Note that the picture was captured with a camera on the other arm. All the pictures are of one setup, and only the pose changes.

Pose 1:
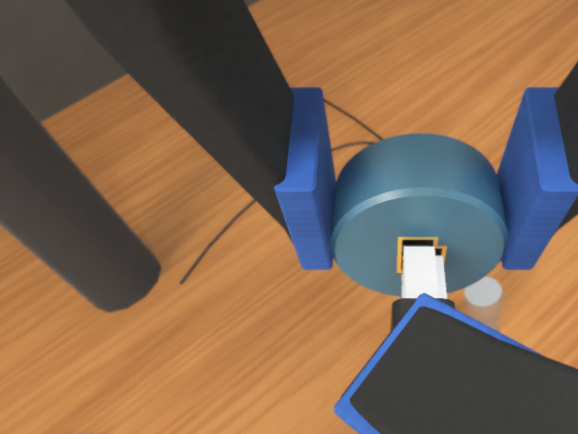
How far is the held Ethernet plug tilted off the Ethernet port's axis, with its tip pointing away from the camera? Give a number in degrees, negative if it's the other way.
1

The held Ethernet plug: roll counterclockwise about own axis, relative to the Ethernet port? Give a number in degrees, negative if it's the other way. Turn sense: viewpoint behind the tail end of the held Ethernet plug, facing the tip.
-1

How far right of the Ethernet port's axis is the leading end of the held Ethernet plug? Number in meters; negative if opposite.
0.0001

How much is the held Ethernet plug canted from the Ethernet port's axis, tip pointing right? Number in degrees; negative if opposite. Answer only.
0

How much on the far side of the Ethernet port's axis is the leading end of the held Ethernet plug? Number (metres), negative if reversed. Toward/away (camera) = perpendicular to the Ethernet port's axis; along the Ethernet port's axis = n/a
-0.0017
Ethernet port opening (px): [416, 255]
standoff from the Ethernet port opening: 0.0029 m

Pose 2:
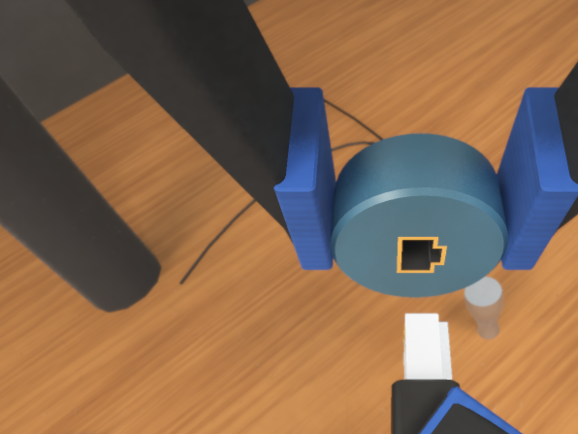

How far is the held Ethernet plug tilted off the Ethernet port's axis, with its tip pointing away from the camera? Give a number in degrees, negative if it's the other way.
0

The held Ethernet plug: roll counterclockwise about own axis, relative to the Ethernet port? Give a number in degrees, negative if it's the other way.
0

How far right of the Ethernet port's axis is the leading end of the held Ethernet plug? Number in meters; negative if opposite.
0.0000

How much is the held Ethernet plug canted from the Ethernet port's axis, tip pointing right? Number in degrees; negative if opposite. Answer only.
0

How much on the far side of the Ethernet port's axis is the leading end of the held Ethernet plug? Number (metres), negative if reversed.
0.0000
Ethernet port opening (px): [416, 255]
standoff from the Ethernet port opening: 0.0187 m

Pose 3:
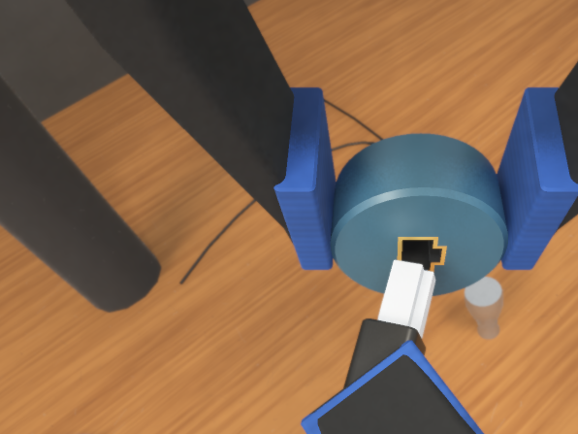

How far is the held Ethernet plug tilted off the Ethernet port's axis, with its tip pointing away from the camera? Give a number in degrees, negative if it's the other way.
-14

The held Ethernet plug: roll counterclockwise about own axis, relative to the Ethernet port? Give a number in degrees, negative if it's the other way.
9

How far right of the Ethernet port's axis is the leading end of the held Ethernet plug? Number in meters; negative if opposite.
-0.0013

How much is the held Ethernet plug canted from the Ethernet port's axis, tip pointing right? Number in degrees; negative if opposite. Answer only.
16

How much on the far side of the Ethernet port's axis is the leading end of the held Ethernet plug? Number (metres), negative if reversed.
0.0023
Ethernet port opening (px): [416, 255]
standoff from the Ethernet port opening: 0.0028 m

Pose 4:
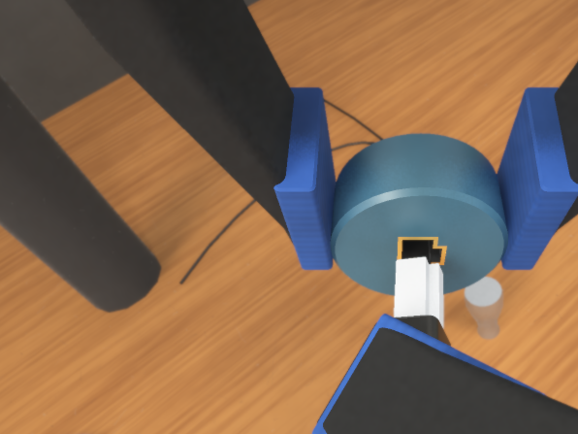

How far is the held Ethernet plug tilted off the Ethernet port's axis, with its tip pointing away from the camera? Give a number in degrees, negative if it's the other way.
-5

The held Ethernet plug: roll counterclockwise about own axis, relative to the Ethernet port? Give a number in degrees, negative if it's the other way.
16

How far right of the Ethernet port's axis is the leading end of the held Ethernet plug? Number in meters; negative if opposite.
0.0000

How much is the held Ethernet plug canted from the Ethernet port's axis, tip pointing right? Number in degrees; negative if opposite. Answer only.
3

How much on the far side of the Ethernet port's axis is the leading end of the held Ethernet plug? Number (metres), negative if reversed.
0.0000
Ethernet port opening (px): [416, 255]
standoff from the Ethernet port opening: 0.0042 m

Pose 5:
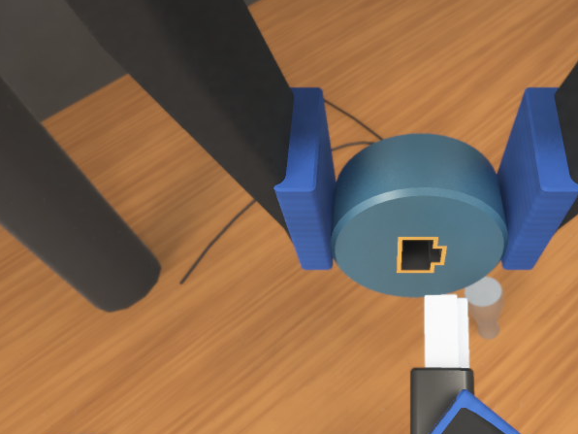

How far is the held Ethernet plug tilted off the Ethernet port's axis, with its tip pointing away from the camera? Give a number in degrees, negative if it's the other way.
-19

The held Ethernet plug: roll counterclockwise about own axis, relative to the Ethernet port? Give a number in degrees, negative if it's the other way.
7

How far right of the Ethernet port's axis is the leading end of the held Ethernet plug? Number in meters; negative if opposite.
0.0049

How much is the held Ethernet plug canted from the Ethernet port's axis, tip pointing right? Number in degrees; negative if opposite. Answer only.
3
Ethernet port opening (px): [416, 255]
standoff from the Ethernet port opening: 0.0122 m
